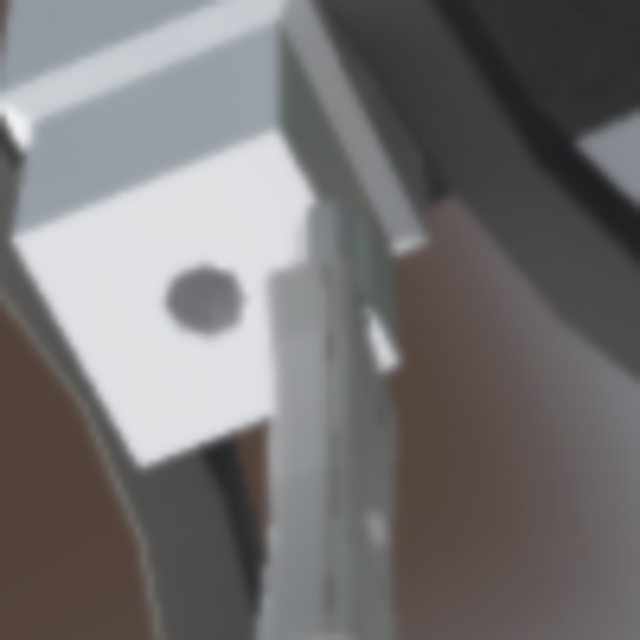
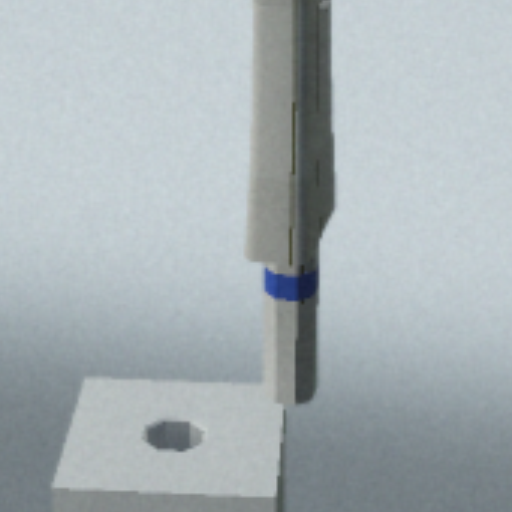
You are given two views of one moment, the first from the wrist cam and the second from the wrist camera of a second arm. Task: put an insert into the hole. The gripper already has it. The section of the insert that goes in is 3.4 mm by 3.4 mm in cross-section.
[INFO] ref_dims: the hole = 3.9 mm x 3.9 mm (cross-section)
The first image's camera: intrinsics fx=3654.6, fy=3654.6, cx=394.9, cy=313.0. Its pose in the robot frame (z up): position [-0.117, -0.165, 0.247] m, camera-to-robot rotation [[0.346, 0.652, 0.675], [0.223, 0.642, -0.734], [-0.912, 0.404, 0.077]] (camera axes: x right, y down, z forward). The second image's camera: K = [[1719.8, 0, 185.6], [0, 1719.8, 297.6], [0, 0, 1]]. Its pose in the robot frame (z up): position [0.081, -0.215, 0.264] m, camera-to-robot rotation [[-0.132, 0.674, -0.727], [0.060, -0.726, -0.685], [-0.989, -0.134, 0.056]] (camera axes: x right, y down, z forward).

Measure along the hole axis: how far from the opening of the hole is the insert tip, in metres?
0.0023 m
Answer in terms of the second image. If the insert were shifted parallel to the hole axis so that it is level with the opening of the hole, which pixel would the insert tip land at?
(290, 422)
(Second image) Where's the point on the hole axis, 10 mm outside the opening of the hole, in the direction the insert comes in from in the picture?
(172, 302)
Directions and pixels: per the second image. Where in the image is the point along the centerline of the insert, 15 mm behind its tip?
(291, 190)
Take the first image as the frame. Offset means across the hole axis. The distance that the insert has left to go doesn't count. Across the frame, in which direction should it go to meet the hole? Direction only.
left
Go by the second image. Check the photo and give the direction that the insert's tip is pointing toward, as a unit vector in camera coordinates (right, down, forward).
[0.02, 0.89, 0.46]
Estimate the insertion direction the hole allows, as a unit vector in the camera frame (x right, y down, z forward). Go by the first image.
[-0.02, -0.48, 0.88]
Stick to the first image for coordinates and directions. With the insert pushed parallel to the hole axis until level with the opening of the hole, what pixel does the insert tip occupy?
(330, 209)
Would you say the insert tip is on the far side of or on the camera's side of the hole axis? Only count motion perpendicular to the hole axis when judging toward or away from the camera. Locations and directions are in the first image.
camera's side
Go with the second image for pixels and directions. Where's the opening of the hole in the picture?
(174, 434)
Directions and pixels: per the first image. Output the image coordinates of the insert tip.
(330, 231)
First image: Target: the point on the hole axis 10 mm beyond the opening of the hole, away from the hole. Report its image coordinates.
(202, 402)
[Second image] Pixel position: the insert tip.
(290, 392)
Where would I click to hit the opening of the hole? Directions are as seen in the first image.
(207, 302)
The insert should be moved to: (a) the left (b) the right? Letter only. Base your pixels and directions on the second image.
a
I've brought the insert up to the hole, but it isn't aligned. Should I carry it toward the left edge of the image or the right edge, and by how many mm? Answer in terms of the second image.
The left edge, 7.9 mm
